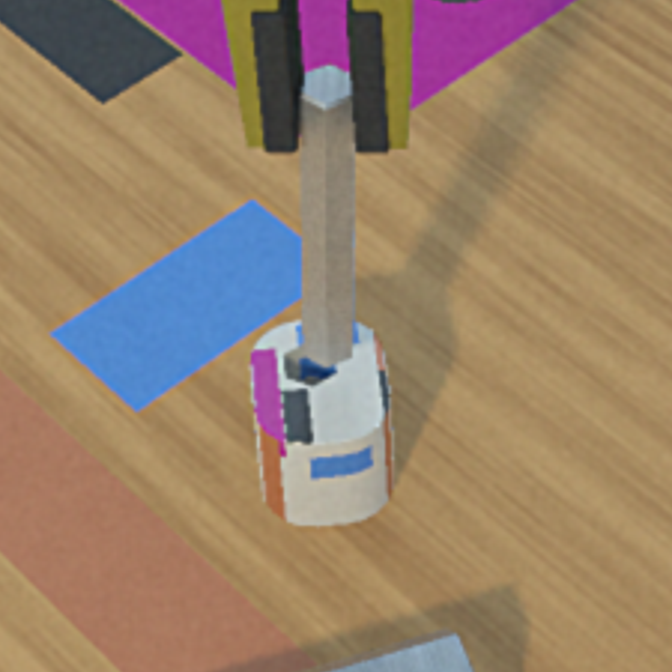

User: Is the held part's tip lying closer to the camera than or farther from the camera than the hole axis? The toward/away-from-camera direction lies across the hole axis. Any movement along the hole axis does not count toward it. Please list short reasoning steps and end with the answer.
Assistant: Tip at x=328, y=347, hole at x=310, y=363
Gap along the axis ≈ 8.0 mm
Pushed straight in, it lands at x=330, y=378
Its miss has a component of 15.9 px closer to the camera
Scale that way ≈ 4.43 px/mm
Offset = 15.9 / 4.43 = 3.6 mm
So: closer
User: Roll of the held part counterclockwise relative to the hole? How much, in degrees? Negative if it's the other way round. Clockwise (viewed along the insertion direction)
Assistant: -9
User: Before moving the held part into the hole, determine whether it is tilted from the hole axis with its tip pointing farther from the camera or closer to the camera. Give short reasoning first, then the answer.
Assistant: If it were straight, the held part would be seen about 41° from end-on
It's seen about 39° from end-on
Its top leans 41 - 39 = 2° closer to the camera, so its tip points farther from the camera
So: farther
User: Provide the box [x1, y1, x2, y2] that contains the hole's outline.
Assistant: [283, 341, 337, 386]
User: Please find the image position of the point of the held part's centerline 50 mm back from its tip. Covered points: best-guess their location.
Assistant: x=327, y=147
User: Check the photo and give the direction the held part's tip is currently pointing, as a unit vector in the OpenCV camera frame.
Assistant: [0.01, 0.74, 0.67]
